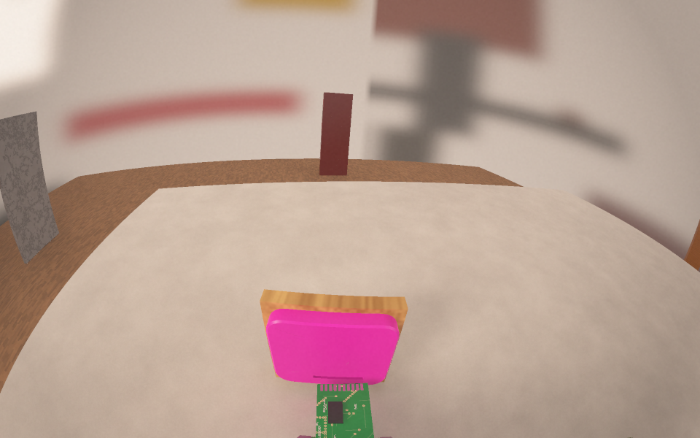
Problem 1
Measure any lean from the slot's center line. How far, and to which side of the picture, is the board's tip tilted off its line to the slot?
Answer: 2° to the left
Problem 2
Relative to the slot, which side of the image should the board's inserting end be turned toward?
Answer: Right
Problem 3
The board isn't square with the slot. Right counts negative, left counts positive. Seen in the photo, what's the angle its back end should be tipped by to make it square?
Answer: 2°
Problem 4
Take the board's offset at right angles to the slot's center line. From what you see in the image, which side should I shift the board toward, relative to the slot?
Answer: The left
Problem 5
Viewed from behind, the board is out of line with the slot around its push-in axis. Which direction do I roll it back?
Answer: Clockwise
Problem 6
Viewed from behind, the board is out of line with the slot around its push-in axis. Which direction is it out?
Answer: Counterclockwise
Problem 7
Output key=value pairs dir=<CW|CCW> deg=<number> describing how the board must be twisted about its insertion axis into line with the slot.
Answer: dir=CW deg=3
